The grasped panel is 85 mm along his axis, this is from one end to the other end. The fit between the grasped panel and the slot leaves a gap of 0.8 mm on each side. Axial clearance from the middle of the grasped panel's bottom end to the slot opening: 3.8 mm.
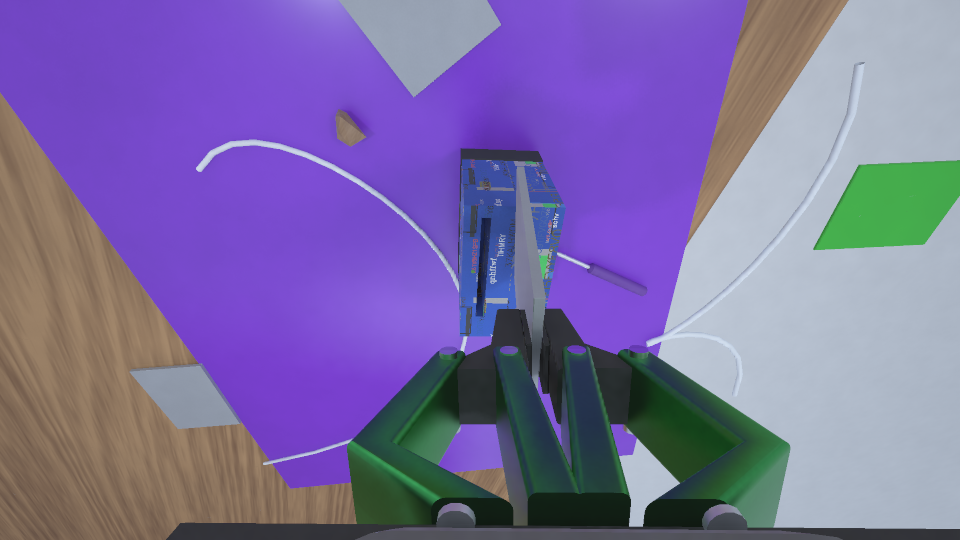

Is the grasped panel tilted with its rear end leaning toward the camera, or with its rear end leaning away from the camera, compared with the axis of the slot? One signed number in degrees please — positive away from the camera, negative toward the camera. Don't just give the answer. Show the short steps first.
If it were straight, the grasped panel would be seen about 30° from end-on
It's seen about 32° from end-on
Its rear end leans 32 - 30 = 2° away from the camera, so its leading end points toward the camera
So: 2

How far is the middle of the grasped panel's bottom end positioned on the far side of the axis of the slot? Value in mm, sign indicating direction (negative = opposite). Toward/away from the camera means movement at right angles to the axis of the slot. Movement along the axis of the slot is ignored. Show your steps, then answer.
Leading end at [518, 227], slot at [482, 271]
Gap along the axis ≈ 3.8 mm
Pushed straight in, it lands at [517, 223]
Its miss has a component of 41.0 px toward the camera
Scale that way ≈ 1.69 px/mm
Offset = 41.0 / 1.69 = 24.3 mm
So: -24.3

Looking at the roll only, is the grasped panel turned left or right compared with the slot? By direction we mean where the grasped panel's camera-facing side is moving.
Left

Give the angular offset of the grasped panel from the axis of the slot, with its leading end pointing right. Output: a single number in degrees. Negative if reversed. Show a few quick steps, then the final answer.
Leading end at [518, 227]
50 mm back along its center line: [526, 297]
If it were straight, that would be at [536, 292]
The difference has a component of 10.8 px left
At about 2.7 px/mm, that's 10.8 / 2.7 = 4.0 mm
Its rear end leans asin(4.0 / 50) = 5° that way, so its leading end points right
So: 5

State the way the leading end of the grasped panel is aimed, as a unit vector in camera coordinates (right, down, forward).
[0.02, -0.61, 0.79]

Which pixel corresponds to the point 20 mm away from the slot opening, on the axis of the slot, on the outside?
[485, 295]

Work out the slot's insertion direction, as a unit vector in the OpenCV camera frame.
[-0.06, -0.58, 0.81]
